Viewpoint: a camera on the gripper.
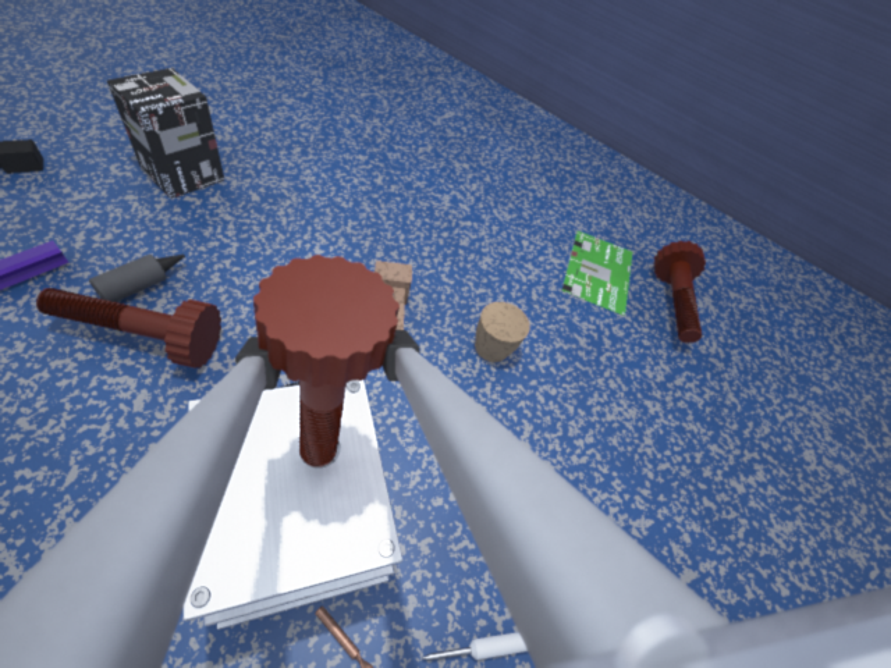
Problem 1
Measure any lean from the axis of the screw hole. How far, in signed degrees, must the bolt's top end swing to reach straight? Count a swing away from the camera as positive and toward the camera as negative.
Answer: -3.6°

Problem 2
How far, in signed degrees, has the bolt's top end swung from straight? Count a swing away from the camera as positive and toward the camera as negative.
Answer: +3.6°

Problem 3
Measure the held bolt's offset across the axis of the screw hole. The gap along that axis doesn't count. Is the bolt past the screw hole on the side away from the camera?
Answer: No

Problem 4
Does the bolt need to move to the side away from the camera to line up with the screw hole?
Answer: Yes

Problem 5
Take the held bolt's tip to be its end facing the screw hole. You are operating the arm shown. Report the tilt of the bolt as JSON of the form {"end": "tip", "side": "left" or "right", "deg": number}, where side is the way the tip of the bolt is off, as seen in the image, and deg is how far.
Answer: {"end": "tip", "side": "left", "deg": 3.3}
